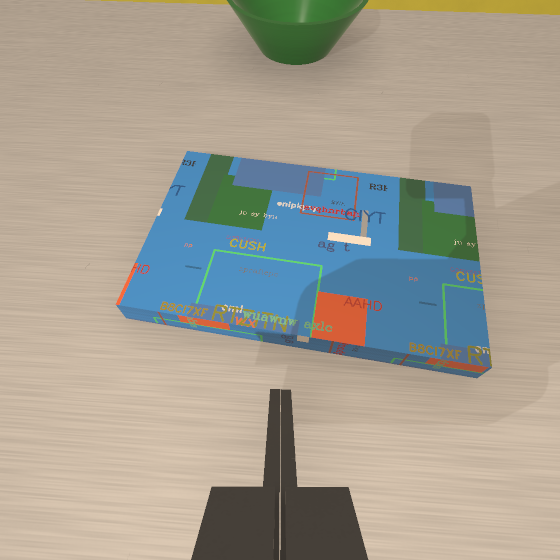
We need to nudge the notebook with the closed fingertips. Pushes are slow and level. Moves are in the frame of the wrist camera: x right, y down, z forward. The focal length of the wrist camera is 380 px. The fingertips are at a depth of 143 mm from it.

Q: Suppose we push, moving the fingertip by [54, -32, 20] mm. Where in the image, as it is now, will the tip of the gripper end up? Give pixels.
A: [405, 320]

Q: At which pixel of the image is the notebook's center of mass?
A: [310, 247]

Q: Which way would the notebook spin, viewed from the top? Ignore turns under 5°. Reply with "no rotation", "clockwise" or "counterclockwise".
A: counterclockwise
